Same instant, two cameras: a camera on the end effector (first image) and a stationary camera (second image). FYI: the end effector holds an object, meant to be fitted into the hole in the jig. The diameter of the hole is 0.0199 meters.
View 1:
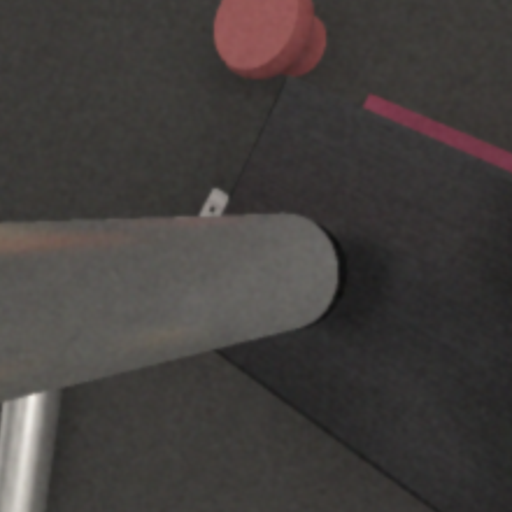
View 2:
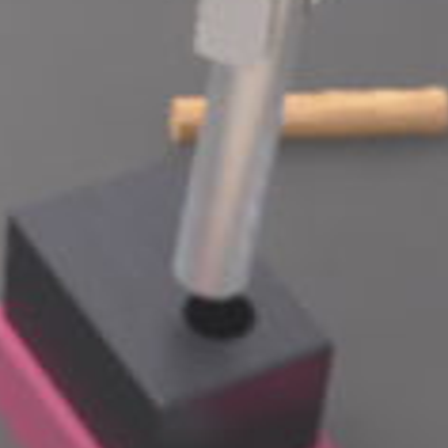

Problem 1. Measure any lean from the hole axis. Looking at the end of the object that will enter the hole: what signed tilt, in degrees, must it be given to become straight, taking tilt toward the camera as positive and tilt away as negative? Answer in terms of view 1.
1.9°

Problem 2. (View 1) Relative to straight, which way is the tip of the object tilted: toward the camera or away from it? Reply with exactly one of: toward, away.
away

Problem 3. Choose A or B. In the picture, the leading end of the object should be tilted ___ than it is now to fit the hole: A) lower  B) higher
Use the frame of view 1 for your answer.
A

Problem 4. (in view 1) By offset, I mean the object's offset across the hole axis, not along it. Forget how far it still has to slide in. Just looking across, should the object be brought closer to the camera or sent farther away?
farther away
